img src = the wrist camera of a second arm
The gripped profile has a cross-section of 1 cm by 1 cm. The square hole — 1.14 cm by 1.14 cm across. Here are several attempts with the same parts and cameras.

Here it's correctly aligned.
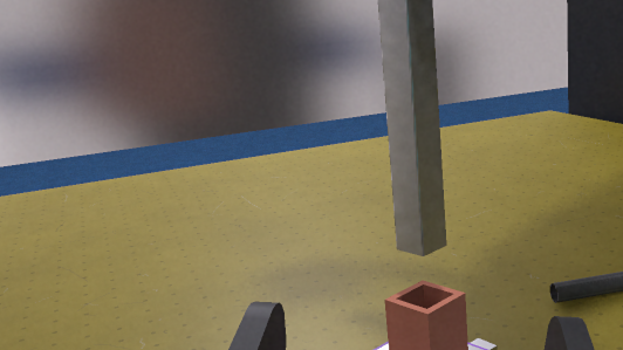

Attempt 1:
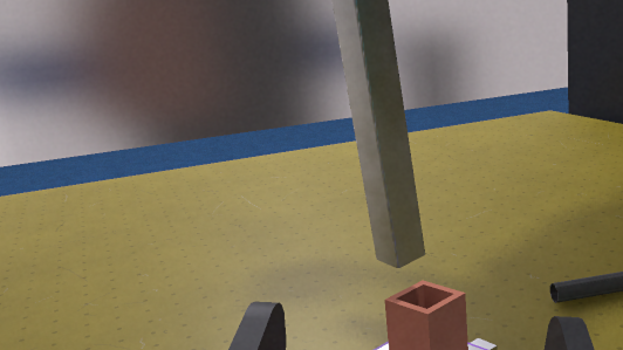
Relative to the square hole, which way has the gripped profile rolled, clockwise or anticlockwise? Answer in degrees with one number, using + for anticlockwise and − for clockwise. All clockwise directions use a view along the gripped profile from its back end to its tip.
-7.9
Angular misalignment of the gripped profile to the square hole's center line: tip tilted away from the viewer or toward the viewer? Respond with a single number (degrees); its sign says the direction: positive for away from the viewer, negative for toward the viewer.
4.8
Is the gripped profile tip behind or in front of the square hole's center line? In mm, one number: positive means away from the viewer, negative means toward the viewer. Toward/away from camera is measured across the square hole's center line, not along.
1.0
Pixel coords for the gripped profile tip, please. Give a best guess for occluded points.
[400, 256]
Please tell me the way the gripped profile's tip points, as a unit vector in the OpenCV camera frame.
[0.14, 0.94, 0.32]

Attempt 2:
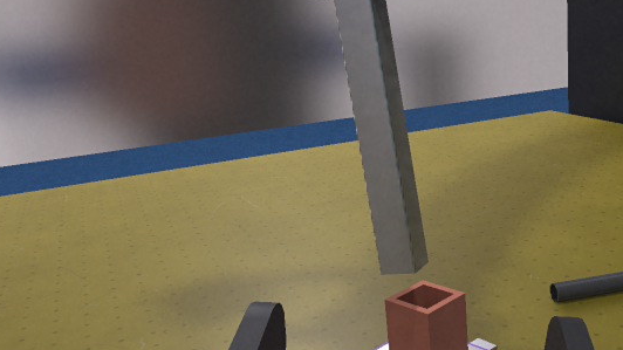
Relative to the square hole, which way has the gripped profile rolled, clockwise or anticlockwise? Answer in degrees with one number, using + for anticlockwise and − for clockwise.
21.5
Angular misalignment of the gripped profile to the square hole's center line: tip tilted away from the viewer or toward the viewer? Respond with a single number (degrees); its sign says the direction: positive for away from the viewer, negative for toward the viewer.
-6.6
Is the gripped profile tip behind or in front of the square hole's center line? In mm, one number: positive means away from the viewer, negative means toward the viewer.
-6.3
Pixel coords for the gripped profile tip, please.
[405, 268]
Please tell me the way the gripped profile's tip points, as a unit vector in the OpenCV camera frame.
[0.16, 0.98, 0.13]

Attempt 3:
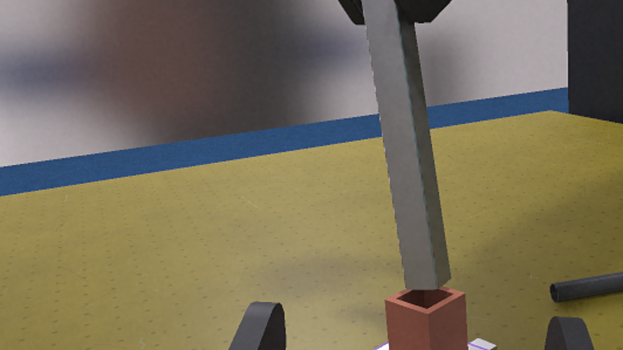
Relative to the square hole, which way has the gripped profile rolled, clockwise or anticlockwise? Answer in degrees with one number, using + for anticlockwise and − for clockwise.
18.3
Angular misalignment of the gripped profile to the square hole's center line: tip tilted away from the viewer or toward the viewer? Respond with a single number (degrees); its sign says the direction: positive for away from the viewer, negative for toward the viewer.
-7.1
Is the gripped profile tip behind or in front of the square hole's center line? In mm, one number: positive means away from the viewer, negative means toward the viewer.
1.3
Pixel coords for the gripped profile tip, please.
[428, 283]
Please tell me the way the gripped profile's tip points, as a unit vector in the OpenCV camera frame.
[0.15, 0.98, 0.12]
